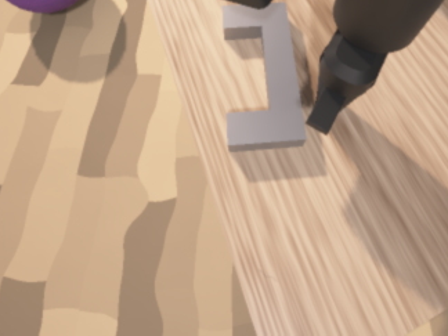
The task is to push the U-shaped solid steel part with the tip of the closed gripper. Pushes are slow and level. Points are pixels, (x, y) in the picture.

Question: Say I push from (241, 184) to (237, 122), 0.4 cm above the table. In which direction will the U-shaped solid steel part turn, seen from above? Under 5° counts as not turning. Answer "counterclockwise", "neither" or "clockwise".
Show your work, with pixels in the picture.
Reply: In the picture, it goes mostly up.
The center of mass is at (267, 70).
The push's line passes left of the center of mass.
Pushing up, left of the center of mass, turns it clockwise.
Answer: clockwise
